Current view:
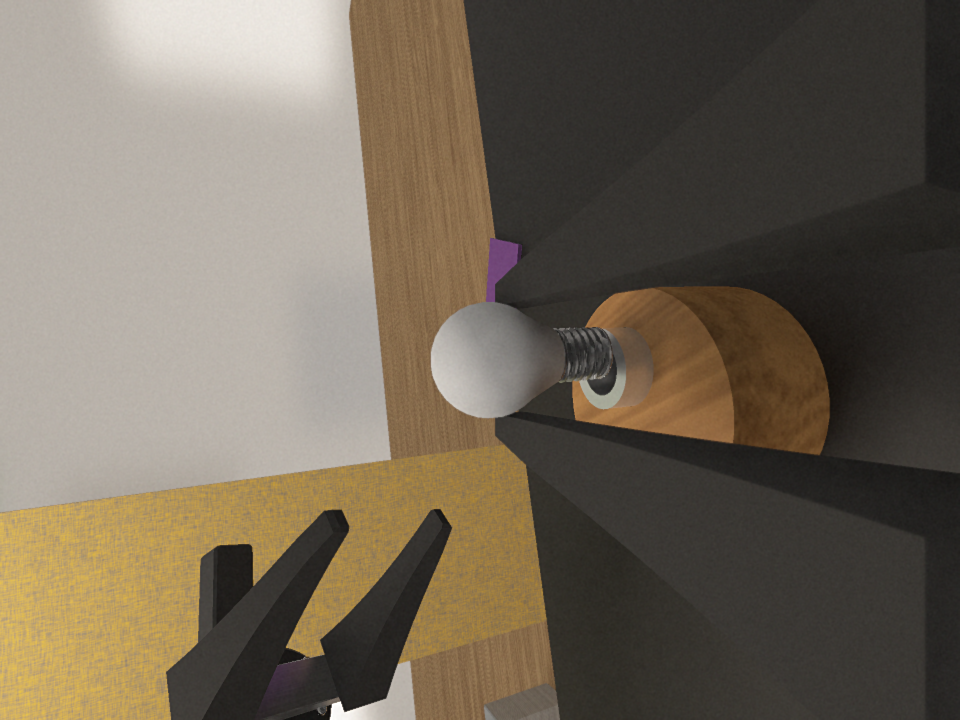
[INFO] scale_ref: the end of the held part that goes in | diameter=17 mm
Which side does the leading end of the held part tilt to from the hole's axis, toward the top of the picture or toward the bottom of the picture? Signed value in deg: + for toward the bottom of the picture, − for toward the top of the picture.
0

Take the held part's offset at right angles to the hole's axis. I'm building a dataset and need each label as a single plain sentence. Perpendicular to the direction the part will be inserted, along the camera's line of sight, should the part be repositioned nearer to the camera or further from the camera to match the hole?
It should be repositioned further from the camera.

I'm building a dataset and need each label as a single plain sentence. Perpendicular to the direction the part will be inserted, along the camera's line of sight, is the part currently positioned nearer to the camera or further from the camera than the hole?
It is positioned nearer to the camera.

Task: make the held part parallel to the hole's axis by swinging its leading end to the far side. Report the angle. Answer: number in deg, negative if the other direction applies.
+2
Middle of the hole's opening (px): (599, 368)
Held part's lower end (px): (598, 352)
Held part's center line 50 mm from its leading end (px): (446, 362)
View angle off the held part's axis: 57°
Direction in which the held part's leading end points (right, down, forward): [0.94, -0.06, 0.34]
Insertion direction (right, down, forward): [0.92, -0.06, 0.38]
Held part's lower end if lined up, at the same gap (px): (587, 369)
